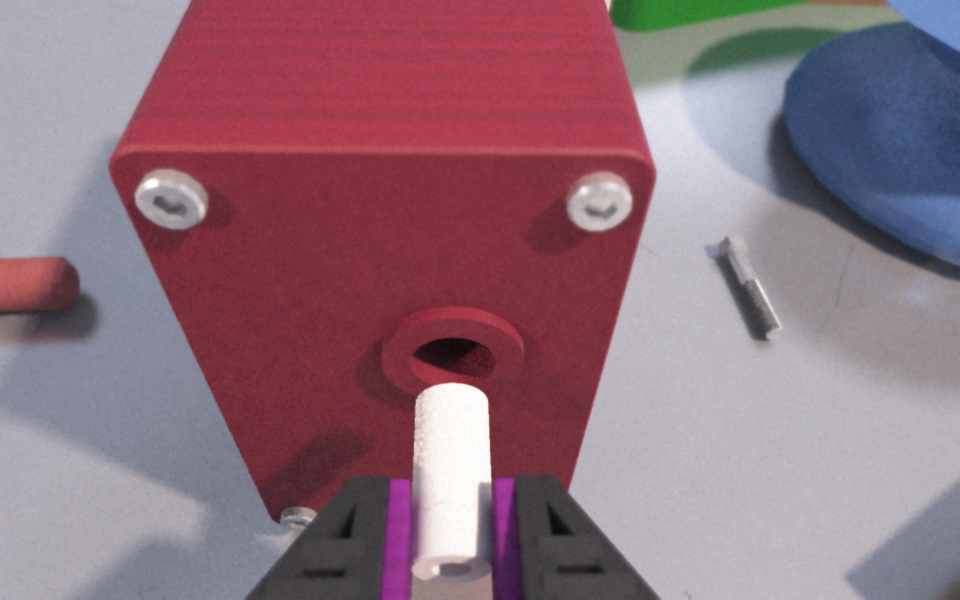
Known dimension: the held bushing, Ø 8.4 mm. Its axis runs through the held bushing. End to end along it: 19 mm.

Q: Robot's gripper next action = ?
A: It's lined up and straight, so push it straight in.
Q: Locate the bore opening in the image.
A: (452, 363)
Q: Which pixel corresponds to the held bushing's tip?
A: (451, 403)
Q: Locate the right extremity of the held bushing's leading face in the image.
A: (487, 403)
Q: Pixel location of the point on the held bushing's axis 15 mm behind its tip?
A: (451, 528)
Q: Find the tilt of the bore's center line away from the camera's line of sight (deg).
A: 54 degrees
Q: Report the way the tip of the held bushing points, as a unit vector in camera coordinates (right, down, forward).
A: [-0.03, -0.76, 0.65]
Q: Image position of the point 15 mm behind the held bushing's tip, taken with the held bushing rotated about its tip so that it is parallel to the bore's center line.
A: (451, 528)
